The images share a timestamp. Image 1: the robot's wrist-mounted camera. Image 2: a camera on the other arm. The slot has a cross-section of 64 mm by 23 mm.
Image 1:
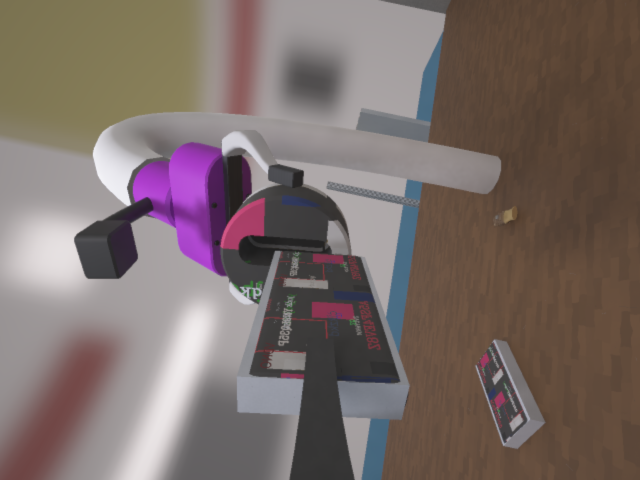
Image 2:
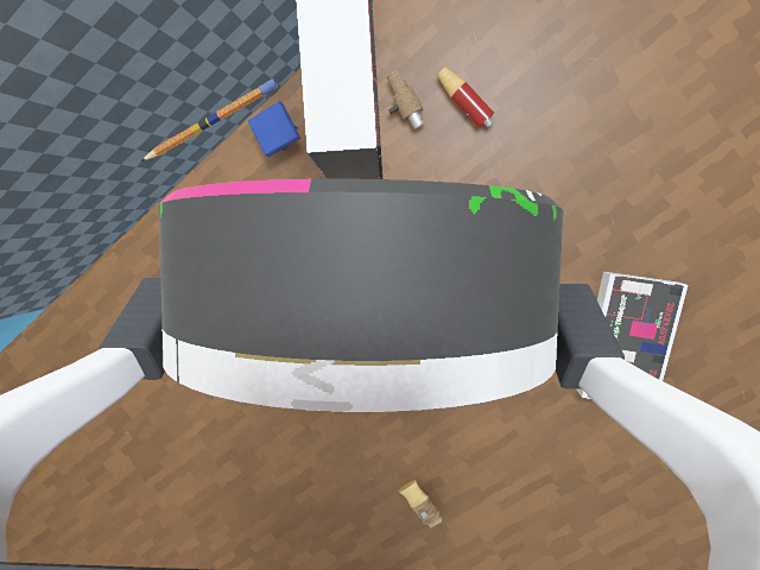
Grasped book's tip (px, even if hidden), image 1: [320, 265]
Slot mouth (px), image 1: [285, 252]
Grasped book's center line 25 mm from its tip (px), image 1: [320, 283]
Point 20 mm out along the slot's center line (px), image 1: [281, 267]
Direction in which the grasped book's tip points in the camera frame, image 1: [-0.01, -0.36, 0.93]
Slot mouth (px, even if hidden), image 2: [339, 204]
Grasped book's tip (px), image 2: [351, 173]
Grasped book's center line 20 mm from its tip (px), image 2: [347, 104]
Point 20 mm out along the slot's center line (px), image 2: [339, 121]
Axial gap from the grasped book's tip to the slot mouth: 11.4 mm
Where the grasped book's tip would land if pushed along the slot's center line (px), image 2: [351, 212]
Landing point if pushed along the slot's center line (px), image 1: [320, 256]
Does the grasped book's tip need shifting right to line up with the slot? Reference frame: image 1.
No
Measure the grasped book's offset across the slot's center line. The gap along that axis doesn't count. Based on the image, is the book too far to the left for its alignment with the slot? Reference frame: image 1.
No
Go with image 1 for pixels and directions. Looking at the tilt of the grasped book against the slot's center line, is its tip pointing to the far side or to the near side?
Far side
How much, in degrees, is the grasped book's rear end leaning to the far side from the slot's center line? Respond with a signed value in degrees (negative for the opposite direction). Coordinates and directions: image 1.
-4.4
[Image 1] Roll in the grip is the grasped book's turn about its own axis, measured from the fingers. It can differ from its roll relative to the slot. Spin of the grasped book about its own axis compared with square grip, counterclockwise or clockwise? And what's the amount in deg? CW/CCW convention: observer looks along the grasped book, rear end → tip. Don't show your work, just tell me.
0.1° counterclockwise
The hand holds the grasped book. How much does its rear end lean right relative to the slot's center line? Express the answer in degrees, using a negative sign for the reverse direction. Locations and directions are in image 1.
0.9
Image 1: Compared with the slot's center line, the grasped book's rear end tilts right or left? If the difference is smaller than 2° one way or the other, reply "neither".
neither
